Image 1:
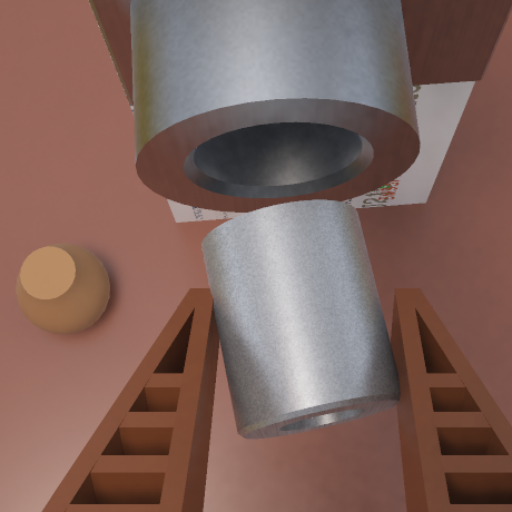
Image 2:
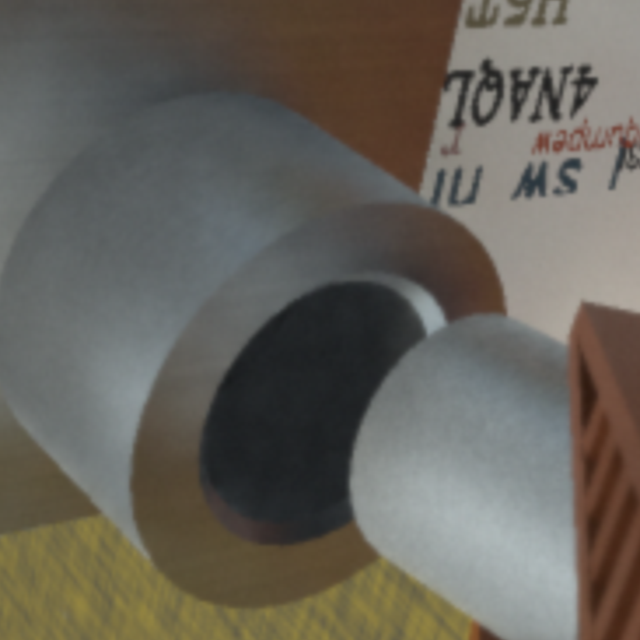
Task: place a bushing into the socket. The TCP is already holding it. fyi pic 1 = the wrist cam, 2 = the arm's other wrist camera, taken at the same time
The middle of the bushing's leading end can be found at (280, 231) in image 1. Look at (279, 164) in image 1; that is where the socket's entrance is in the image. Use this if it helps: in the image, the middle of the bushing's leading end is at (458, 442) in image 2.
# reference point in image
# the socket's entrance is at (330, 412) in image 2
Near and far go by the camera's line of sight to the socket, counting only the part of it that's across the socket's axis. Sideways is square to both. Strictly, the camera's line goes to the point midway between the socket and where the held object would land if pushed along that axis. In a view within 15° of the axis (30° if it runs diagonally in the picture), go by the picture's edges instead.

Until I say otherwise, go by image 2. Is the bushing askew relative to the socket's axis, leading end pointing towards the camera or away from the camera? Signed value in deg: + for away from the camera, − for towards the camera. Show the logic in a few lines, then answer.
If it were straight, the bushing would be seen about 52° from end-on
It's seen about 48° from end-on
Its back end leans 52 - 48 = 4° towards the camera, so its leading end points away from the camera
Final answer: 4

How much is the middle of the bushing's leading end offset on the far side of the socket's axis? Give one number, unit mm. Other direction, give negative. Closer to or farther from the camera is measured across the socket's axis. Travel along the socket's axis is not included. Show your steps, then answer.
Image 2: leading end at (458, 442), socket at (330, 412)
Image 1: leading end at (280, 231), socket at (279, 164)
Let g be the gap along the axis, d the offset away from image 2's camera, and s the offset downward in image 2
s ≈ -5.3 mm
In image 2 it looks 10.6 mm out along the axis: 0.75 g + 0.66 d + 0.01 s = 10.6
In image 1 it looks -0.7 mm across the axis (right is positive): -0.62 d - 0.79 s = -0.7
Solving: g = 7.3 mm, d = 7.9 mm
Final answer: 7.9

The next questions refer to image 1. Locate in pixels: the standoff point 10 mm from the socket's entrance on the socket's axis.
(284, 228)

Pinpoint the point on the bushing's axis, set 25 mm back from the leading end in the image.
(315, 390)

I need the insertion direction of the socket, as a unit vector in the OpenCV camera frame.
[-0.09, -0.95, 0.30]

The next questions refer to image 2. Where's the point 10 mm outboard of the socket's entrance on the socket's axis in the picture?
(396, 468)

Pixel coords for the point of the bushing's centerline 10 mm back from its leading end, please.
(532, 486)

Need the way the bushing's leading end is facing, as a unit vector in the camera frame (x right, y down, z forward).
[-0.60, -0.32, 0.73]

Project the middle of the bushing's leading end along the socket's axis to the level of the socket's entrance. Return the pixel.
(409, 403)

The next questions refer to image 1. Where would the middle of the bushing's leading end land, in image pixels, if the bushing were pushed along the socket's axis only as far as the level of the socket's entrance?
(276, 187)
